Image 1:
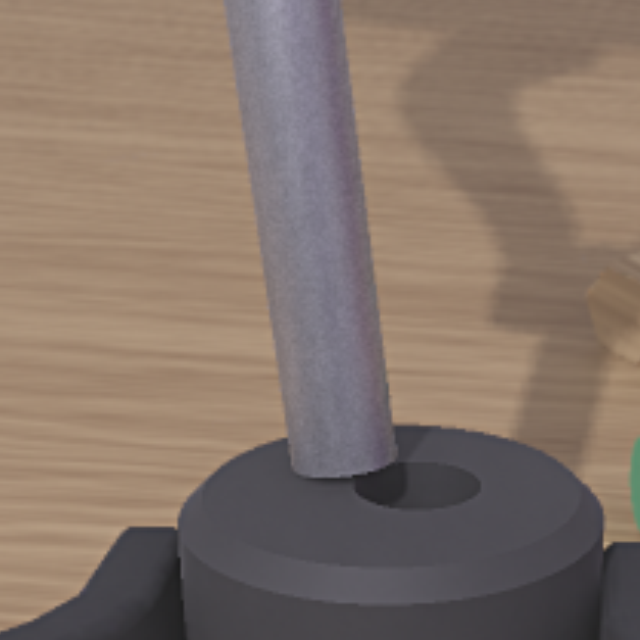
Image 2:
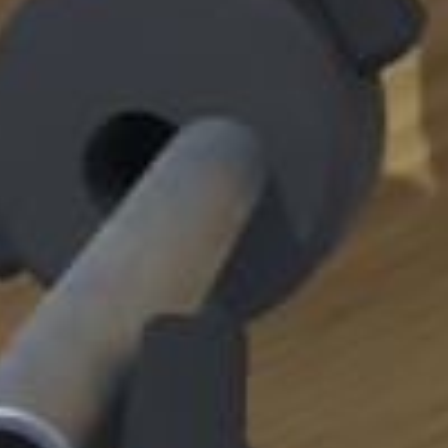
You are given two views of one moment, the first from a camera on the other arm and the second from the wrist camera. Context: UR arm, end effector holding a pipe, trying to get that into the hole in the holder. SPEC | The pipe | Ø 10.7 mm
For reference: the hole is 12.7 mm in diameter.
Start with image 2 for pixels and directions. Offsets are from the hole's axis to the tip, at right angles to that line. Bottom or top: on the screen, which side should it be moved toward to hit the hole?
bottom

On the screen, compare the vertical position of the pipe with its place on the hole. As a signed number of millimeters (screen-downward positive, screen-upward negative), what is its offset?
-0.9 mm
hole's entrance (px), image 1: [417, 485]
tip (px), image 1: [344, 461]
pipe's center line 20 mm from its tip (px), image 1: [318, 265]
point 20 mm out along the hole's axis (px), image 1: [416, 288]
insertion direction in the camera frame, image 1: [-0.02, 0.91, 0.40]
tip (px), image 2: [215, 168]
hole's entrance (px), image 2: [139, 170]
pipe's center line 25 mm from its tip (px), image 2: [180, 222]
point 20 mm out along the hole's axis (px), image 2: [78, 210]
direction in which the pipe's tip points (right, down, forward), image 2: [0.15, -0.28, 0.95]
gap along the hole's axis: 0.9 mm
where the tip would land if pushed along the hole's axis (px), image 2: [218, 166]
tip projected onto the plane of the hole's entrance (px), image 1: [344, 469]
